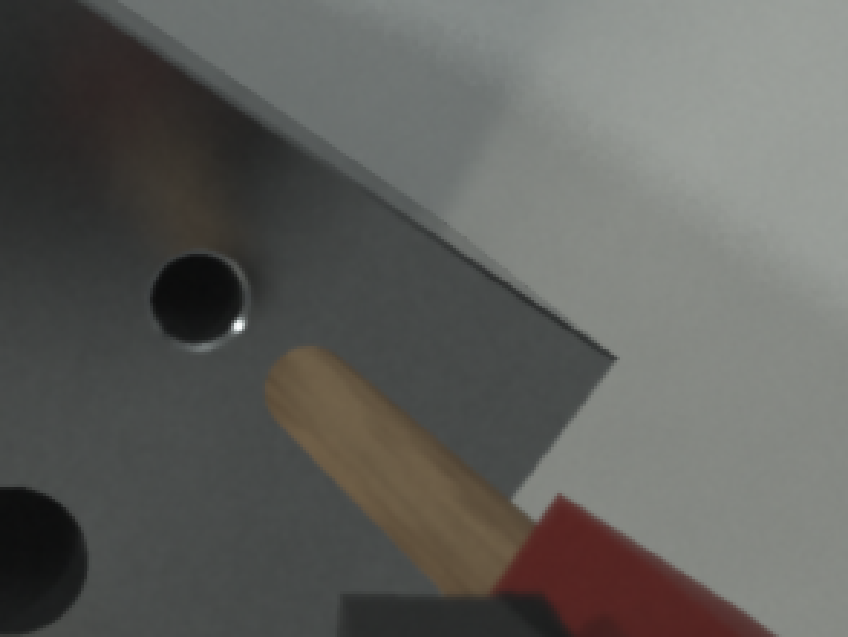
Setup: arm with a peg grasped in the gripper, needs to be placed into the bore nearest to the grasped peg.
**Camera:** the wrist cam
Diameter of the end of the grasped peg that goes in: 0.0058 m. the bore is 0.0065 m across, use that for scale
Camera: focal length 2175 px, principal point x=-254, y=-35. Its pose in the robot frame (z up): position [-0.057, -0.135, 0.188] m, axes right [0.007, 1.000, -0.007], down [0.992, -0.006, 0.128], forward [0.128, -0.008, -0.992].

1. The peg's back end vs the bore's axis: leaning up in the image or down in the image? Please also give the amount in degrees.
up, 2°
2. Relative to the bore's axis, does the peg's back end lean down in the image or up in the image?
up
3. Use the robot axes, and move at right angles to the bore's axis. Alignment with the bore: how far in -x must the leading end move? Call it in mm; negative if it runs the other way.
2.5
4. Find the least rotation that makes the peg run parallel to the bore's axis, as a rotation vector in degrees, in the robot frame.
[3, 2, 0]
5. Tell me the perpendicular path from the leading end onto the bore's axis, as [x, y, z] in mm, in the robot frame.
[-2.5, -4.8, 0.0]
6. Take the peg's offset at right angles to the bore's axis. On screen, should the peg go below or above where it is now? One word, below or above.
above
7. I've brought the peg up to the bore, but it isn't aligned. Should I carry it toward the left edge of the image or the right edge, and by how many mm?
The left edge, 4.8 mm
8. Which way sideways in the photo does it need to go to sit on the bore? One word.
left
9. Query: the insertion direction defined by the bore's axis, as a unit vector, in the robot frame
[0.00, 0.00, -1.00]
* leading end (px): x=309, y=390
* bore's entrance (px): x=198, y=300
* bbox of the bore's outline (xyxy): [151, 255, 245, 345]
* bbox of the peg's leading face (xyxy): [265, 346, 353, 433]
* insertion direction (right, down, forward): [0.01, -0.13, 0.99]
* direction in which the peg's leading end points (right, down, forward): [-0.04, -0.08, 1.00]
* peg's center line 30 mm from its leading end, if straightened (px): x=458, y=581
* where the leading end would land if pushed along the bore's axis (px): x=266, y=334
